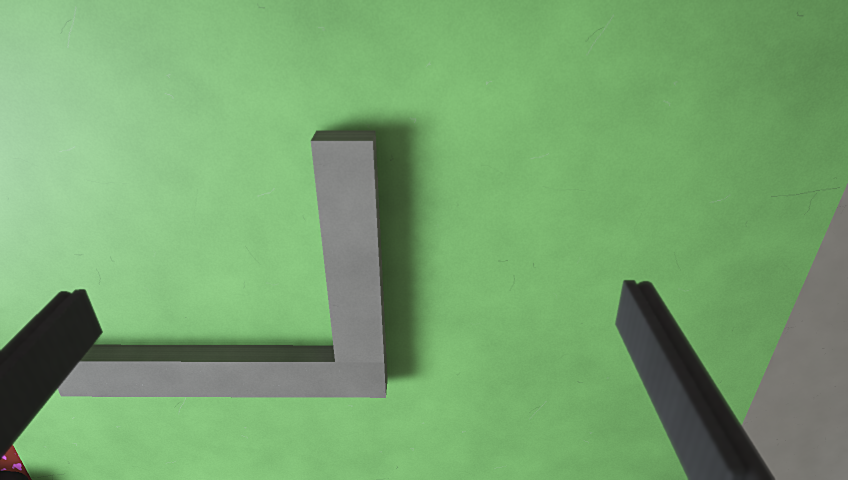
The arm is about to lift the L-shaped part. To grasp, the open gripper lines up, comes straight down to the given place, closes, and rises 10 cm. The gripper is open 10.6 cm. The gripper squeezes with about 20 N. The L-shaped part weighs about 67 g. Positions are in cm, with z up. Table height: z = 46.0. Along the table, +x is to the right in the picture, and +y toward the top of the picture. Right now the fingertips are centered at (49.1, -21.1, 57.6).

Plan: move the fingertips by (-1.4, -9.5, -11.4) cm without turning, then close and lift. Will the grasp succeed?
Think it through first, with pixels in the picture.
Open fingertips: (253, 325) and (477, 321)
Their height above the table: 0.3 cm
Way in: clear.
The fingers overlap it by 0.9 cm from their tips.
Width at the pads: 2.2 cm
Once gripped, the pads press on it head-on.
Weight: about 67 g
Center of mass: (271, 328), 4.1 cm horizontally from the middle of where it's gripped
The pads can hold that.
Answer: Yes.
